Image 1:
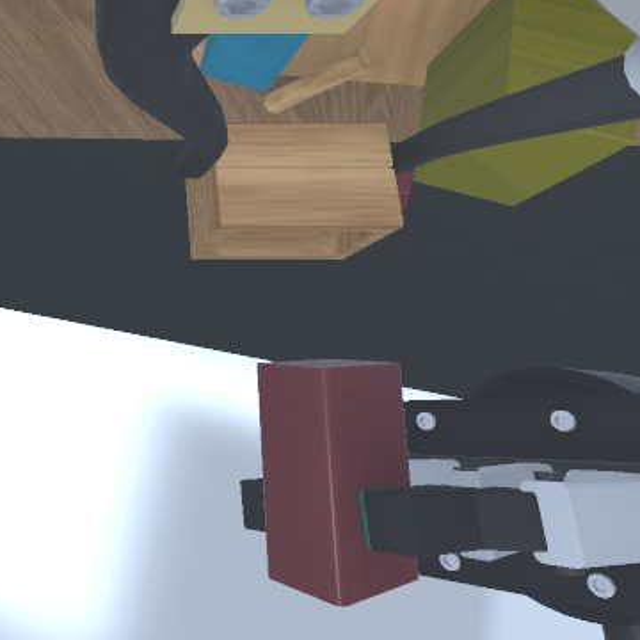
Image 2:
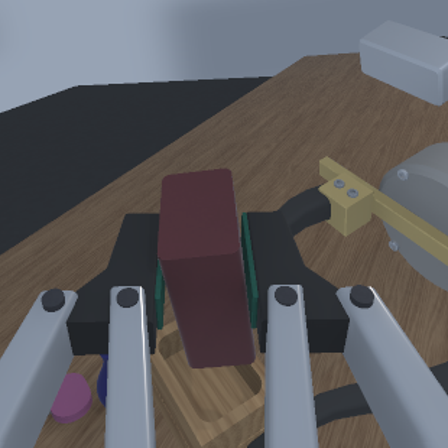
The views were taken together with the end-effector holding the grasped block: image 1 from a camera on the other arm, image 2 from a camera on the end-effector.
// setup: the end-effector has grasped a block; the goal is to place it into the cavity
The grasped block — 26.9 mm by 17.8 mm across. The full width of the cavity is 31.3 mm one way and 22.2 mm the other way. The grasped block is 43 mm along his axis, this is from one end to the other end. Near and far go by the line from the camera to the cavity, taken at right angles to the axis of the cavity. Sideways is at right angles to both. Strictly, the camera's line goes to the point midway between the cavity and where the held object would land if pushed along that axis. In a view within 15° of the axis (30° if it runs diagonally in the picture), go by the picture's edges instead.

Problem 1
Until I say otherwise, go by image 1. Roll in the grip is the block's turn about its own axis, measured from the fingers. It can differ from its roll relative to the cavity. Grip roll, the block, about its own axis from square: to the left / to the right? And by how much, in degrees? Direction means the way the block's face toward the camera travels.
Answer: 0°
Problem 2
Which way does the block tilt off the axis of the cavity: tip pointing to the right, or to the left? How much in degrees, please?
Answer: 3° right
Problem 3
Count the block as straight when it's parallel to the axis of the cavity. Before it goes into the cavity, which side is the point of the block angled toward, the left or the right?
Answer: It's angled toward the right.
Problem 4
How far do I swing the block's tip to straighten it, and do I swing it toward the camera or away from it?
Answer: 8°, away from the camera
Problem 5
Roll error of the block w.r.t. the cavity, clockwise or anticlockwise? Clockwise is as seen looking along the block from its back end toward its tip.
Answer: clockwise
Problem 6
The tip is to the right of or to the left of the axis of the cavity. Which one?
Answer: right
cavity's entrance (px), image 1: (287, 244)
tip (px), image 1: (327, 363)
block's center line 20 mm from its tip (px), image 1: (334, 460)
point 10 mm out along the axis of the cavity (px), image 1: (292, 287)
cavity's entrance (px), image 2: (208, 363)
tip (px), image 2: (219, 318)
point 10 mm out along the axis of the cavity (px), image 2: (207, 343)
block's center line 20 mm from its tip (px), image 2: (210, 273)
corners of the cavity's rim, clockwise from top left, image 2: (153, 342), (210, 311), (267, 387), (205, 428)
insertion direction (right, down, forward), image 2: [0.03, 0.88, 0.48]
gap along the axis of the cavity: 26.7 mm
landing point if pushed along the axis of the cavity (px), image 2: (219, 377)
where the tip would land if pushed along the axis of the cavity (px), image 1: (312, 243)
